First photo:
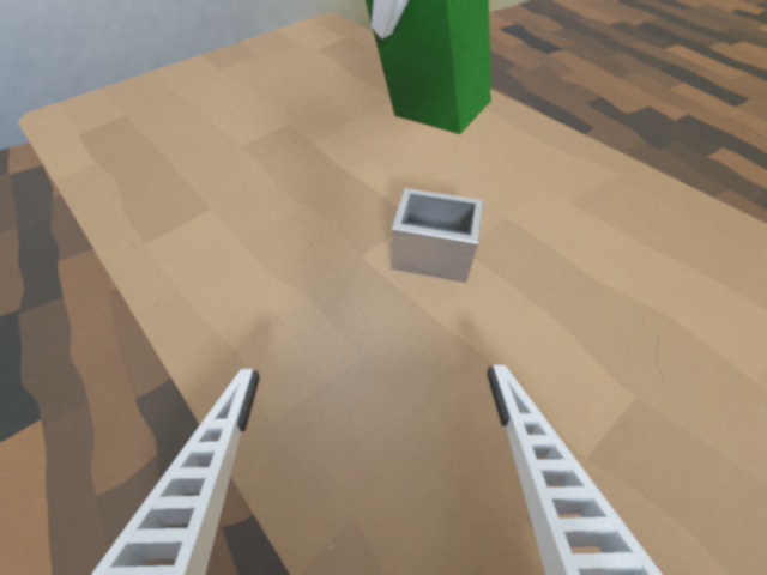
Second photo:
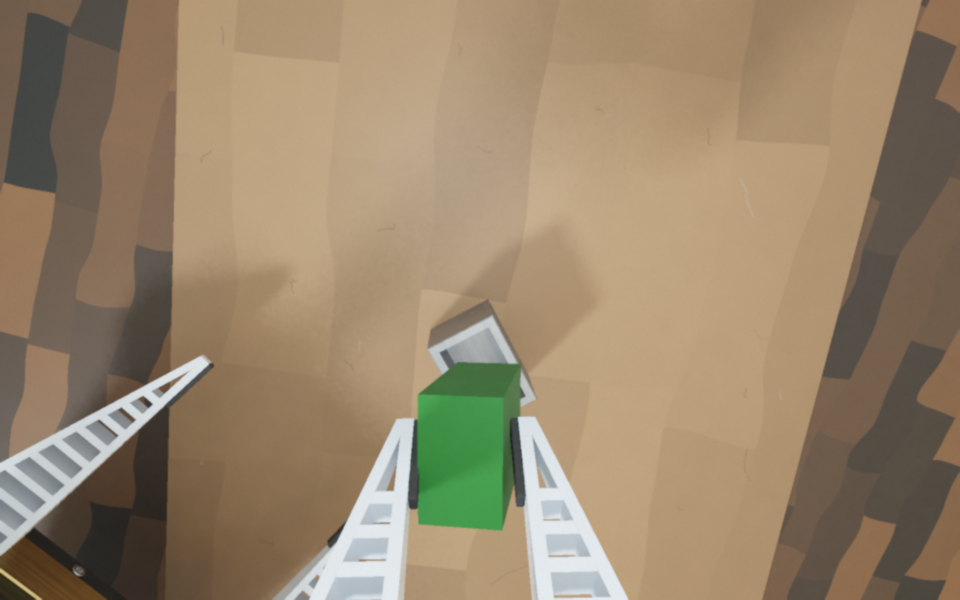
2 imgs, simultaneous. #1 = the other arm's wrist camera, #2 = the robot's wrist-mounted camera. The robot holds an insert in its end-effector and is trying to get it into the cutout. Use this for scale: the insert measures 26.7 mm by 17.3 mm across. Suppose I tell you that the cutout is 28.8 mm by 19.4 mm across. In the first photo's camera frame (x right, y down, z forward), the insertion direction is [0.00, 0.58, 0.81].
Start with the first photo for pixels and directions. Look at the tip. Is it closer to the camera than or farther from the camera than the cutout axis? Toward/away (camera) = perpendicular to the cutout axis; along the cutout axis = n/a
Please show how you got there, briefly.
The first photo: tip at (441, 109), cutout at (439, 213)
The second photo: tip at (488, 411), cutout at (483, 374)
Let g be the gap along the axis, d the offset away from the first photo's camera, and s the offset to the right in the first photo
s ≈ -4.6 mm
In the first photo it looks 33.5 mm out along the axis: 0.73 g + 0.68 d + 0.01 s = 33.5
In the second photo it looks 0.1 mm across the axis (right is positive): 0.92 d + 0.4 s = 0.1
Solving: g = 44.0 mm, d = 2.1 mm
Answer: farther

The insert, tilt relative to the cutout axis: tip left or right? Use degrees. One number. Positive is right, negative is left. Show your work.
Tip at (441, 109)
30 mm back along its center line: (426, 7)
If it were straight, that would be at (454, 1)
The difference has a component of 26.4 px left
At about 3.76 px/mm, that's 26.4 / 3.76 = 7.0 mm
Its tail end leans asin(7.0 / 30) = 13° that way, so its tip points right
Answer: +13

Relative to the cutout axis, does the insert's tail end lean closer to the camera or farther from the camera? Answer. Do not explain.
closer

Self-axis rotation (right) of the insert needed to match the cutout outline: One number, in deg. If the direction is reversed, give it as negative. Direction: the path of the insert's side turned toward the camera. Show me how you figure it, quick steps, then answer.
Across its tip, its midline runs from (409, 101) to (476, 117)
Matched to the cutout, that would run from (402, 112) to (482, 105)
So it's rolled about 27° left
Answer: +27

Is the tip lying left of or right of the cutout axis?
left

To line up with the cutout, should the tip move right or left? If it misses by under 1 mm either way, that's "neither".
right
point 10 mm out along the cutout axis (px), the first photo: (442, 195)
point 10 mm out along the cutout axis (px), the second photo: (484, 384)
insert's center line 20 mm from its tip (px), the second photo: (476, 432)
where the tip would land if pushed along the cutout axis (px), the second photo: (481, 361)
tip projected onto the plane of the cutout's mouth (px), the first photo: (428, 208)
